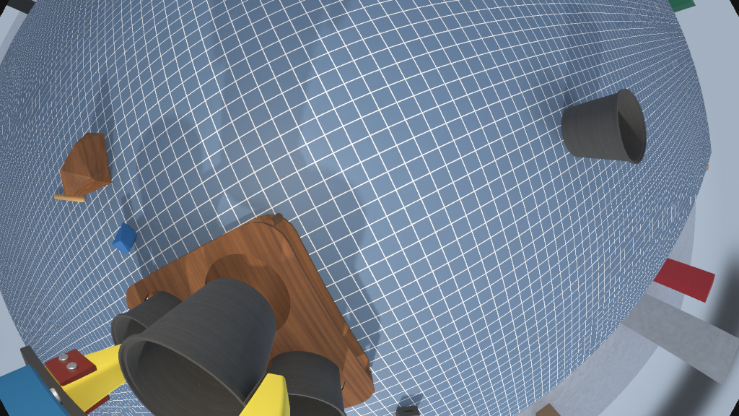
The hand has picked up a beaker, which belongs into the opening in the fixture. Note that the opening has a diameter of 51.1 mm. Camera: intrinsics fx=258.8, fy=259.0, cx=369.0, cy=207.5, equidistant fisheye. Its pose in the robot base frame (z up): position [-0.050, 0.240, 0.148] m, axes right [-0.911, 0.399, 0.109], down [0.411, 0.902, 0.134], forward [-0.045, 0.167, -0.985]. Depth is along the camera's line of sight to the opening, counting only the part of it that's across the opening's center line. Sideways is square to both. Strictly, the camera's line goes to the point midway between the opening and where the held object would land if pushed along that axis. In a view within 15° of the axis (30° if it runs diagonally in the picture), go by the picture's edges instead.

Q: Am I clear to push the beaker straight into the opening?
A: Yes. It's lined up and straight, so slide it straight in.
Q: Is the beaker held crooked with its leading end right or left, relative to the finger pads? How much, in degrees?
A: 8 degrees left
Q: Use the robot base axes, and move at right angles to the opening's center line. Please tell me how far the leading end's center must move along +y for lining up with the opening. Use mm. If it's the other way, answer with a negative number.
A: -2
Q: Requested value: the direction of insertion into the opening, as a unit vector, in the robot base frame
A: [0.00, 0.00, -1.00]
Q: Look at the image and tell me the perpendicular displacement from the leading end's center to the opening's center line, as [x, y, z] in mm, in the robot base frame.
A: [-1.4, -2.3, 0.0]
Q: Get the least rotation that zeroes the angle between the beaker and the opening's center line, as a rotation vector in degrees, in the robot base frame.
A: [0, 0, 0]
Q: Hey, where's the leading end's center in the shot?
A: (235, 317)
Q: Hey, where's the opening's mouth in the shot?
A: (245, 298)
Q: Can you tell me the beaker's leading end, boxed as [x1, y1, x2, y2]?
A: [198, 278, 276, 351]
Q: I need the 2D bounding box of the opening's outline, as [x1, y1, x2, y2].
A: [204, 253, 290, 336]
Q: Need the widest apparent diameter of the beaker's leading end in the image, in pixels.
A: 87
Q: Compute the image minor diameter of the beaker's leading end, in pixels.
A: 63
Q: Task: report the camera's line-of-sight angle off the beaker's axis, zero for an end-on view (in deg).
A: 40
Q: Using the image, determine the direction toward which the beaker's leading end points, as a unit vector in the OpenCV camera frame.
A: [-0.11, -0.13, 0.99]
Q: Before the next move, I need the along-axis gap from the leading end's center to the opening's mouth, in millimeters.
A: 16
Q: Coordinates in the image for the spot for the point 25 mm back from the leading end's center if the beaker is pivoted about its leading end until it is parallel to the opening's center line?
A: (216, 347)
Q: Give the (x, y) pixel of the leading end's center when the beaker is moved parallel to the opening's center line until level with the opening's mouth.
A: (245, 302)
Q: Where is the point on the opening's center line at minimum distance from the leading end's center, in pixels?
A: (235, 313)
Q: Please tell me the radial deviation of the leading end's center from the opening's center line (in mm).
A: 3
